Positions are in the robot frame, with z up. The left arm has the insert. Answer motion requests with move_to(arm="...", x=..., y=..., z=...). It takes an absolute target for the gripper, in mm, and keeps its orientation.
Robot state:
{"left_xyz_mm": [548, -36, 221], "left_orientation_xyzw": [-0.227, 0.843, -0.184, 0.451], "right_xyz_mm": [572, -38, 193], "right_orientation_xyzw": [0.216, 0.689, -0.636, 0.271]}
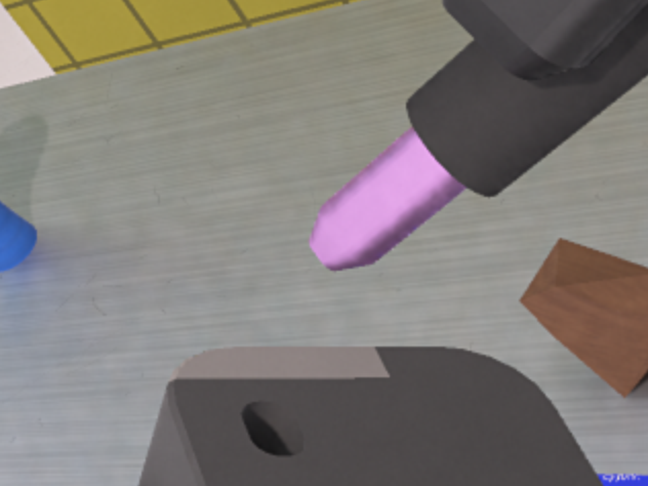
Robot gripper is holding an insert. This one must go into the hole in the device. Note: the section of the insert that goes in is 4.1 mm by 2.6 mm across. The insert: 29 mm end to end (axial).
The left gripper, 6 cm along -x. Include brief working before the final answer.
Now at [548, -36, 221]
Move by [-60, 0, 0]
x: 548 - 60 = 488
y: -36 + 0 = -36
z: 221 + 0 = 221
Final answer: move_to(arm="left", x=488, y=-36, z=221)
